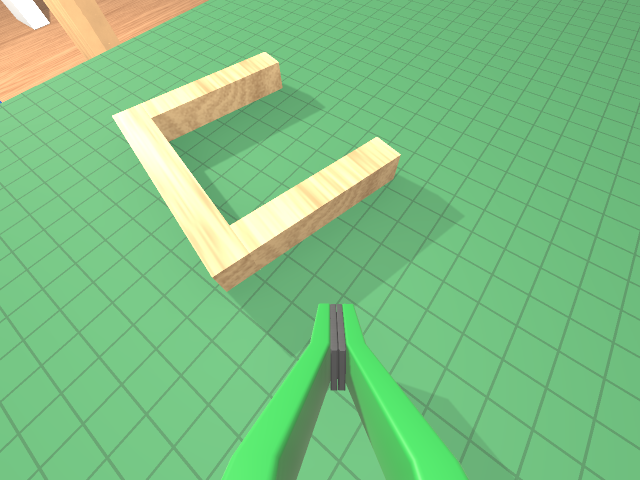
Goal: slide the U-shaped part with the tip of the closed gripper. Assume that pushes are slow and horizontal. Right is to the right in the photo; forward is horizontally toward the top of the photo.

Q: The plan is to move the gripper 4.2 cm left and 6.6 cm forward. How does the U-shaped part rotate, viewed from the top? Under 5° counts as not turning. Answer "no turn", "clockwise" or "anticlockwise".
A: no turn
